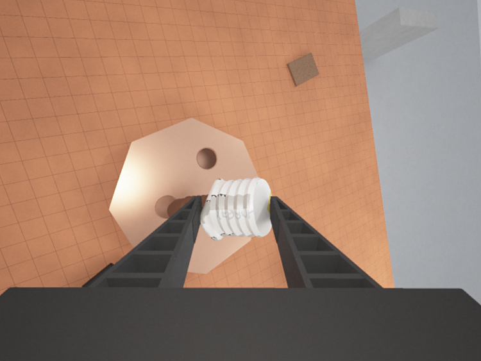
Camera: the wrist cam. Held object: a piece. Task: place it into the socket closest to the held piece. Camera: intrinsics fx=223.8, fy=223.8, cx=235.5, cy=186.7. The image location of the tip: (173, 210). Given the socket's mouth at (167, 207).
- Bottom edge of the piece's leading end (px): (173, 218)
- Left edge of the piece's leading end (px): (167, 211)
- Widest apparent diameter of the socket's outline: 23 px
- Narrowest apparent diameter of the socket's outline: 22 px
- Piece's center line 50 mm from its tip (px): (221, 208)
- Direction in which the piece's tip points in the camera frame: [-0.88, 0.08, 0.46]
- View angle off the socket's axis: 13 degrees
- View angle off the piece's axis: 46 degrees
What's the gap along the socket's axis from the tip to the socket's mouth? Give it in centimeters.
Unclear from nearly end-on: probably 2.00 to 4.40 cm. A look from the side would settle it.
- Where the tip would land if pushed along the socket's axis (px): (167, 208)
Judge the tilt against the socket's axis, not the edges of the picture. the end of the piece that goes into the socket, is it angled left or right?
left
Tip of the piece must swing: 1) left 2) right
2
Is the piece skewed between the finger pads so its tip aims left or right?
Left
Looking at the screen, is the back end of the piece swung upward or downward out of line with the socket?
upward
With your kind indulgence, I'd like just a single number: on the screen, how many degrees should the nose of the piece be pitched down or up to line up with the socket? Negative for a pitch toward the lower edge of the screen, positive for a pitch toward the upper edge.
+5°
